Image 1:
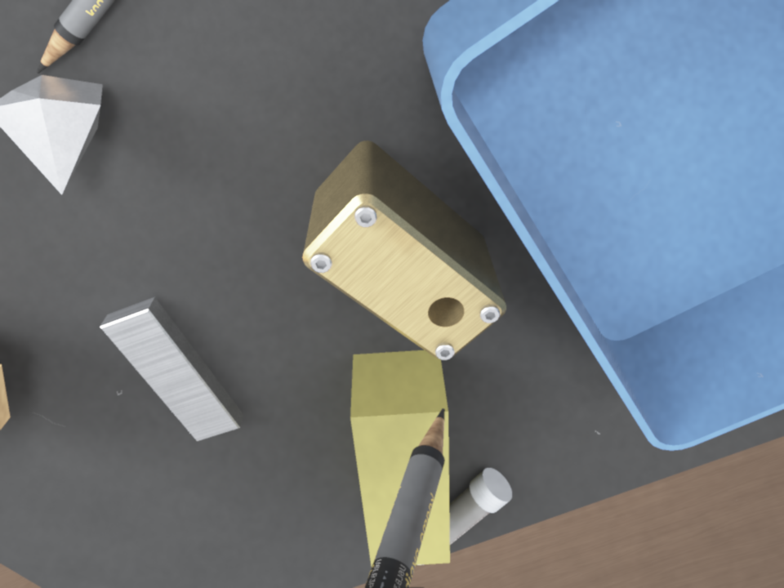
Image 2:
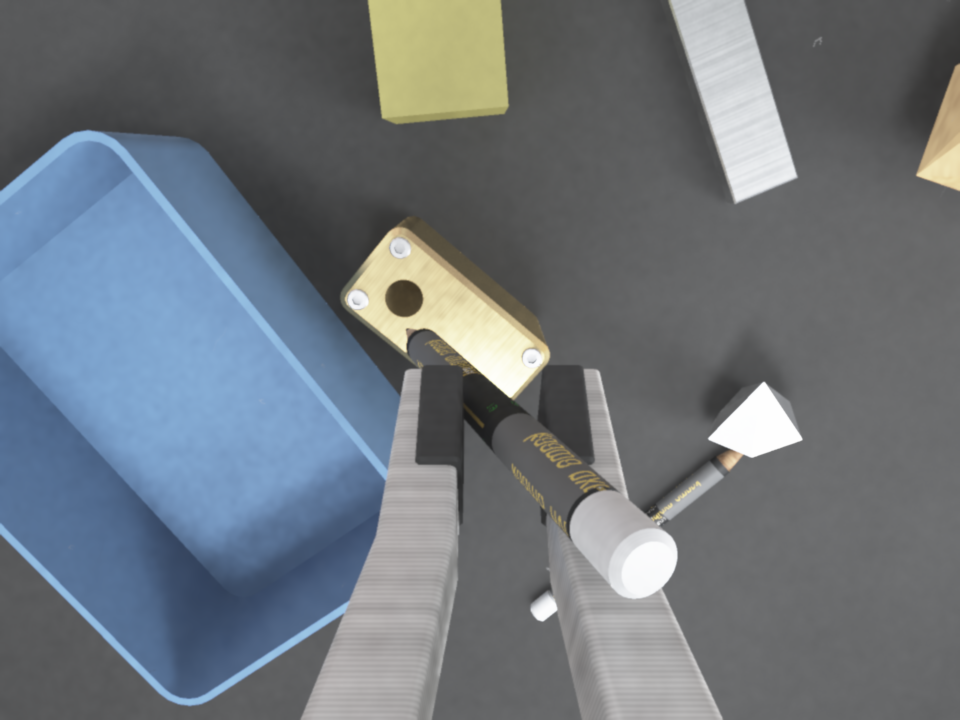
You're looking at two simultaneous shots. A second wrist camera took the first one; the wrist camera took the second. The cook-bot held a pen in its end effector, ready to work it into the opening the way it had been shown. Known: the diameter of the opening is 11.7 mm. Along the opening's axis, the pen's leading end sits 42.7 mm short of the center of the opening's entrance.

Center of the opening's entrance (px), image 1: [446, 312]
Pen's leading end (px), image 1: [443, 409]
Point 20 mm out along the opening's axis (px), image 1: [453, 352]
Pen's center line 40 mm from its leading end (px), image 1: [401, 542]
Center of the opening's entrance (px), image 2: [404, 298]
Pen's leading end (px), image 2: [407, 329]
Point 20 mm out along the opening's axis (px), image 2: [396, 312]
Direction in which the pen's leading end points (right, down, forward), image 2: [-0.31, -0.26, 0.92]
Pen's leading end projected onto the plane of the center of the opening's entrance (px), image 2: [420, 297]
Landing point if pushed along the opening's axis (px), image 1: [430, 313]
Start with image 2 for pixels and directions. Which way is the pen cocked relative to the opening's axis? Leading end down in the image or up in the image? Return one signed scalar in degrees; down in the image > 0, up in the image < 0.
0
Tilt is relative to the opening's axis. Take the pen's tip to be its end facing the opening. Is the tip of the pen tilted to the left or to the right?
The tip is tilted to the left.
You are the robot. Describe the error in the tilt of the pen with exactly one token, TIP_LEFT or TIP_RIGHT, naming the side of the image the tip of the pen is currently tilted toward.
TIP_LEFT
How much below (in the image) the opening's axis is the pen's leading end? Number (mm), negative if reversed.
-0.3
